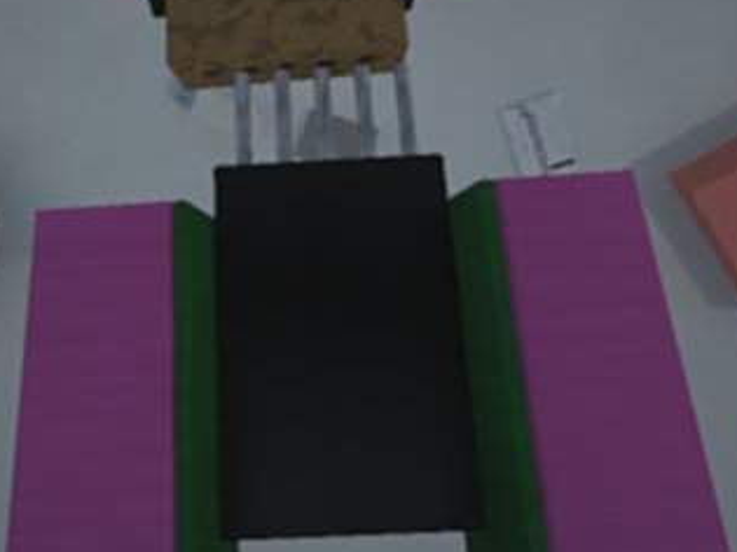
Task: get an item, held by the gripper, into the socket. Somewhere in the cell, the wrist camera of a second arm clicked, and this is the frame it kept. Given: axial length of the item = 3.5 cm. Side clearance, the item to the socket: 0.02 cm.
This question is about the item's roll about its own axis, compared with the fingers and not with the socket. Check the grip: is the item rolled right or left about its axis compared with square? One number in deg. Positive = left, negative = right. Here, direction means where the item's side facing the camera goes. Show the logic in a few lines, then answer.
Across its tip, its midline runs from [234, 75] to [408, 65]
Square in the fingers, that would run from [234, 75] to [408, 65]
So it's rolled about 0°
So: 0
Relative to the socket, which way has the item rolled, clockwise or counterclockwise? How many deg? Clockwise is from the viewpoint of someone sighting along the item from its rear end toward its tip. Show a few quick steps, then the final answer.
Across its tip, its midline runs from [234, 75] to [408, 65]
Matched to the socket, that would run from [235, 76] to [408, 63]
So it's rolled about 2° clockwise
So: Clockwise, 2°
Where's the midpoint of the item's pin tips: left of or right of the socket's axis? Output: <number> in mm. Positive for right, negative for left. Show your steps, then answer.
Tip at [321, 70], socket at [289, 67]
Gap along the axis ≈ 1.3 mm
Pushed straight in, it lands at [320, 57]
Its miss has a component of 31.5 px right
Scale that way ≈ 11.07 px/mm
Offset = 31.5 / 11.07 = 2.8 mm
So: 2.8
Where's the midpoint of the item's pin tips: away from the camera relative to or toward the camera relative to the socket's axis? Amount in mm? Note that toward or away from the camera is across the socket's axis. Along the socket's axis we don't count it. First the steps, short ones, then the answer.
Tip at [321, 70], socket at [289, 67]
Gap along the axis ≈ 1.3 mm
Pushed straight in, it lands at [320, 57]
Its miss has a component of 8.4 px toward the camera
Scale that way ≈ 4.23 px/mm
Offset = 8.4 / 4.23 = 2.0 mm
So: Toward, 2.0 mm
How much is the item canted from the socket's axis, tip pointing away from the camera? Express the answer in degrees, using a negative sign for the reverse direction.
0
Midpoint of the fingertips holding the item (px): [328, 207]
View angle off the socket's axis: 68°
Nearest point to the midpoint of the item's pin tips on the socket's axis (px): [290, 80]
